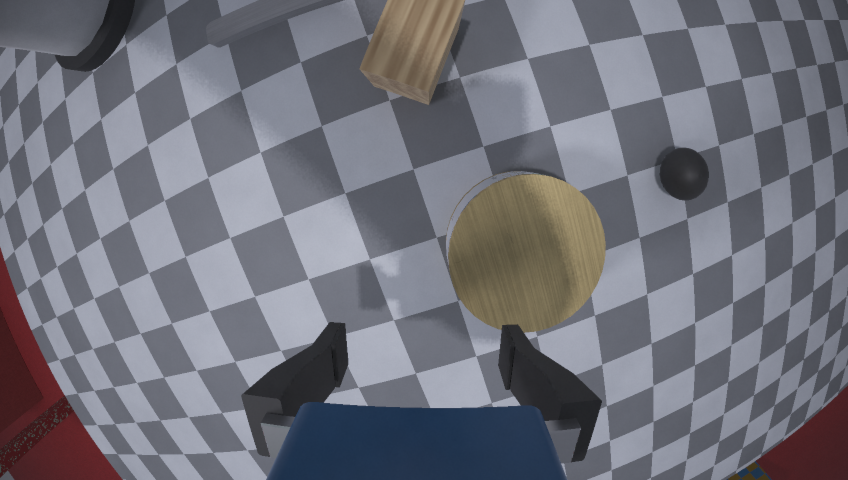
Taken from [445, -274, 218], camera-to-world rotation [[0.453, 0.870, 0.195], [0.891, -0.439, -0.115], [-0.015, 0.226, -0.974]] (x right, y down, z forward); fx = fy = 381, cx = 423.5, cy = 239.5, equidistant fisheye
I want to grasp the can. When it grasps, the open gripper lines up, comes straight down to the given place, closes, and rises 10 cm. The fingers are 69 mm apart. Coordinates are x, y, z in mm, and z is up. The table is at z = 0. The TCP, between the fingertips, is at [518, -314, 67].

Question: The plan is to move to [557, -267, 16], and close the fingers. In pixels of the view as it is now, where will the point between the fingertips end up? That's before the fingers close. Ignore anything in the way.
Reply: [525, 321]

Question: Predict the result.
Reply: It slips out as the fingers close.
